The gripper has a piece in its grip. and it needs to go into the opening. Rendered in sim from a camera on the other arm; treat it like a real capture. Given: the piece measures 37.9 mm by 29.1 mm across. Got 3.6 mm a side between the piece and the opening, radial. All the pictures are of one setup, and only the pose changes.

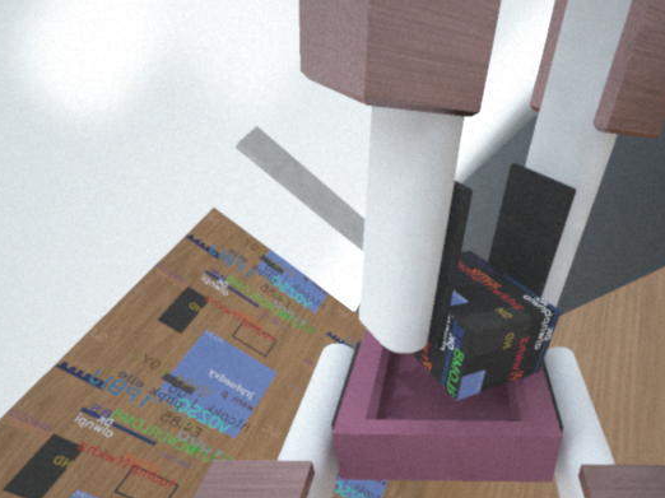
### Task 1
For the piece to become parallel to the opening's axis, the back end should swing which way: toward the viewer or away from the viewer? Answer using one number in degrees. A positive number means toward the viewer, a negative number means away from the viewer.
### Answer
-1
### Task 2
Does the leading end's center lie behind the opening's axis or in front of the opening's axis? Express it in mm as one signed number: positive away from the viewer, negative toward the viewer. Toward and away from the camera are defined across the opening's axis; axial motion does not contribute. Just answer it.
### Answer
1.9
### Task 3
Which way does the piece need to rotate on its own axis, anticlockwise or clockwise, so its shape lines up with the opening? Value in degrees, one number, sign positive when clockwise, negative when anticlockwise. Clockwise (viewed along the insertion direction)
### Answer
36
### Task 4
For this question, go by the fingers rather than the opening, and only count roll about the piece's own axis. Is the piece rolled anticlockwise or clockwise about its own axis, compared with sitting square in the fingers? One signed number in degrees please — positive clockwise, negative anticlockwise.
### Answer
0
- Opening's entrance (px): (449, 363)

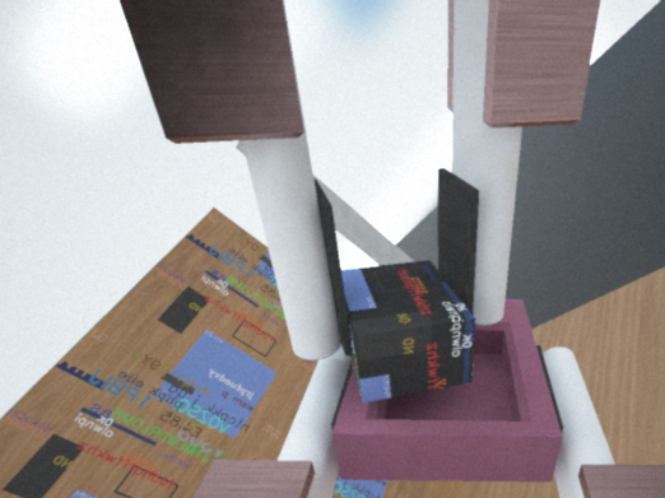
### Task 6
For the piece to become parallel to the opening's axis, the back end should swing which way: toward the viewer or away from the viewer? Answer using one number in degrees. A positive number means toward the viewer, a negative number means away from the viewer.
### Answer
0
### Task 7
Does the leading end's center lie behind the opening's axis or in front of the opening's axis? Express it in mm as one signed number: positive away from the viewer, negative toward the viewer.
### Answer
3.2
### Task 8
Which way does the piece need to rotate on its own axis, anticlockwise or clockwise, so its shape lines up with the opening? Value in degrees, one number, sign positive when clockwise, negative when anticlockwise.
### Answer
19
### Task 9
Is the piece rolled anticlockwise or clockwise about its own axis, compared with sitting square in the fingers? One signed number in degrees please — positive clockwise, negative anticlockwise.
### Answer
3
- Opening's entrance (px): (449, 363)

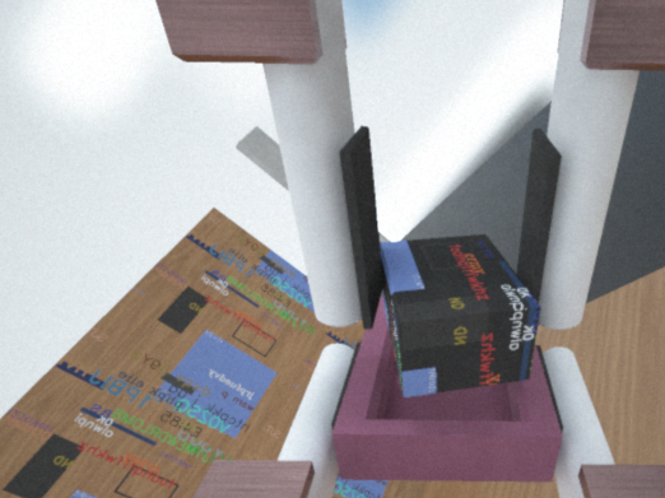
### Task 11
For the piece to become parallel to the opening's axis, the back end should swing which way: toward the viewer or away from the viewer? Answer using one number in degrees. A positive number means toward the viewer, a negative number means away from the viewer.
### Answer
-3
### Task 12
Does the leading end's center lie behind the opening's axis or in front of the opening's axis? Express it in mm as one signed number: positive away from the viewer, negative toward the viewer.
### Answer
-8.1
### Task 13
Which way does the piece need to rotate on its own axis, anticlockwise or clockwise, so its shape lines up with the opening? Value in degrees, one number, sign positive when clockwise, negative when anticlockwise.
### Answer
13
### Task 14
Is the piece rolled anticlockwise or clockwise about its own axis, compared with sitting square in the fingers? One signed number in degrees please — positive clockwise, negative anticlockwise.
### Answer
-13
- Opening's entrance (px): (449, 363)

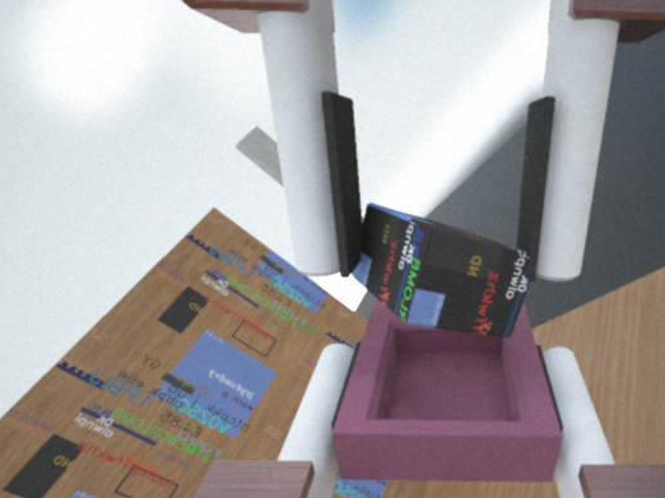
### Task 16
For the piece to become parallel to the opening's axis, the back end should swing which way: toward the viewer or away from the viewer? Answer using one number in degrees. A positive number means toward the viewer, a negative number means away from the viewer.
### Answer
15
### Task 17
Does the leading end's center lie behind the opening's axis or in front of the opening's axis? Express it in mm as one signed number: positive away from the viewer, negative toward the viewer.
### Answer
-0.8
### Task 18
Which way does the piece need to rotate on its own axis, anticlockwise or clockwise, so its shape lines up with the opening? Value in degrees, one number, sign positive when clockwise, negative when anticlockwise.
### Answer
28
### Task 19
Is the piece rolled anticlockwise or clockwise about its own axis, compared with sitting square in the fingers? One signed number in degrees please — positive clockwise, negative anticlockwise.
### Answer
-30
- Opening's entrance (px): (449, 363)

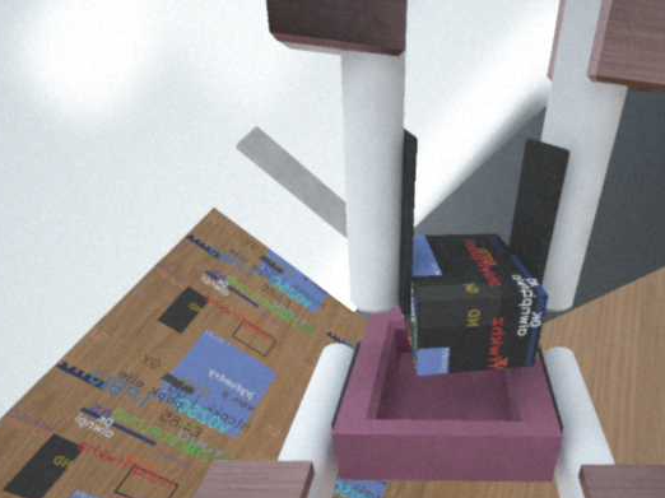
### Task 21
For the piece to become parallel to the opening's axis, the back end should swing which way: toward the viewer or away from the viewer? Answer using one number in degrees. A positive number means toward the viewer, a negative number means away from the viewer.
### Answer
-1
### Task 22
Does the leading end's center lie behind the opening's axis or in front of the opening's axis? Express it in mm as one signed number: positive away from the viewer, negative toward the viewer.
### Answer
0.1
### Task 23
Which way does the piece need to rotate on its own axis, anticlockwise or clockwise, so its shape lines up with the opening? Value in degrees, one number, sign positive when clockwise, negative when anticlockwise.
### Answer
12
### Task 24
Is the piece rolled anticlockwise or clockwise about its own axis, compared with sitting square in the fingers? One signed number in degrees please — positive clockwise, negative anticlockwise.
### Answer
0
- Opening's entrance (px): (449, 363)

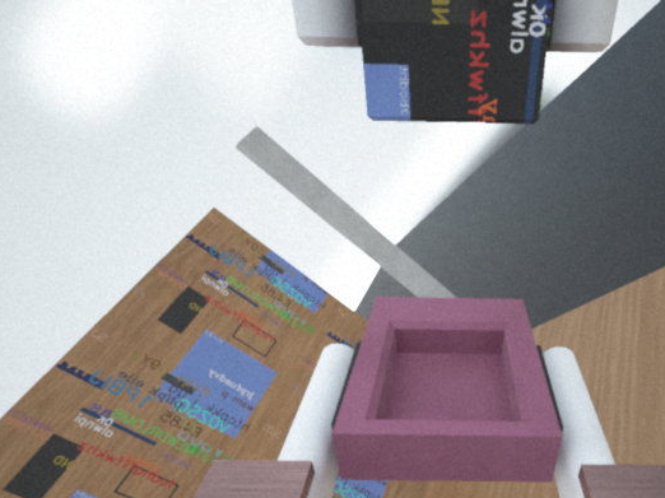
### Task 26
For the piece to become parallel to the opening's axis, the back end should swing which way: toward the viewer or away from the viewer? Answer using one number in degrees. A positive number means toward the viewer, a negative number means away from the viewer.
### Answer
0
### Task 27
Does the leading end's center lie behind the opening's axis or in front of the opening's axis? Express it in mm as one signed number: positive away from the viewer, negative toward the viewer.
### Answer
0.0
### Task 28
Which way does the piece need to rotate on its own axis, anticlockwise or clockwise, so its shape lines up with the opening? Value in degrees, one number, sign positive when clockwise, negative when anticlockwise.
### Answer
0
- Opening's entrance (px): (449, 363)

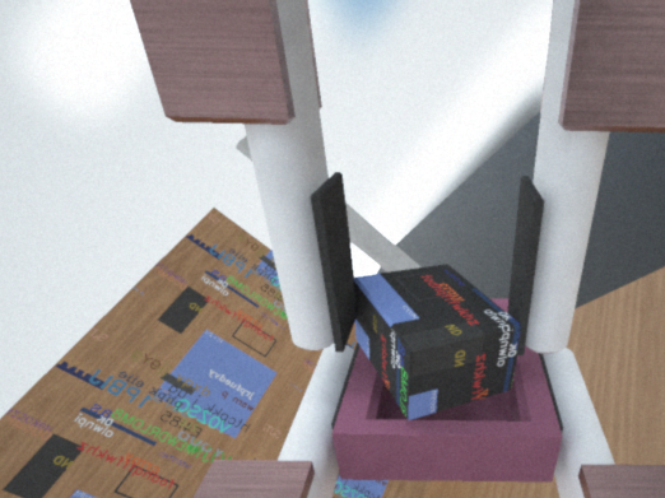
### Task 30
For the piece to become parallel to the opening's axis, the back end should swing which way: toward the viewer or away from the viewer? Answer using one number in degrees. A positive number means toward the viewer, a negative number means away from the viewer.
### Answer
-1
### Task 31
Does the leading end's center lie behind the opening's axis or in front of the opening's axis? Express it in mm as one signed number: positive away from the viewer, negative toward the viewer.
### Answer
-3.9
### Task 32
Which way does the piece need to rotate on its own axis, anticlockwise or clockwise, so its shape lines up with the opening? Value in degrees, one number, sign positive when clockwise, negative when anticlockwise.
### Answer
28
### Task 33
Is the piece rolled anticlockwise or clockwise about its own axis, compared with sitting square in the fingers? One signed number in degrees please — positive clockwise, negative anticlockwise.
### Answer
-28
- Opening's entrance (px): (449, 363)

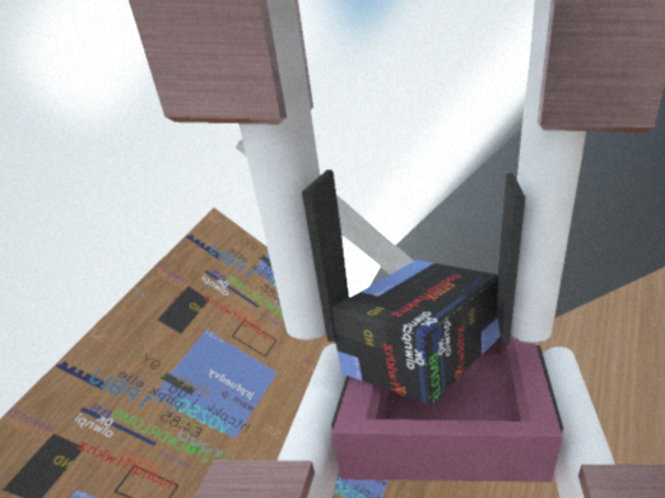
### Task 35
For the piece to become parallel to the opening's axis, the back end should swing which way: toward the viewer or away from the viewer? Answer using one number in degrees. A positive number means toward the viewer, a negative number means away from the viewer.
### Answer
2
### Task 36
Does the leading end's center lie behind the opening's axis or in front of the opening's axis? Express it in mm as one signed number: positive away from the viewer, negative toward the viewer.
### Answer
1.7
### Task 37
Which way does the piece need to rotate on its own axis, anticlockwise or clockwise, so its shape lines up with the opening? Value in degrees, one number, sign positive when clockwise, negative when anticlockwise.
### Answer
-31
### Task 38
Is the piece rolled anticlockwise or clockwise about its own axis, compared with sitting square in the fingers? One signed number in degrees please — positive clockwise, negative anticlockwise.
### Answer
31
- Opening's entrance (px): (449, 363)
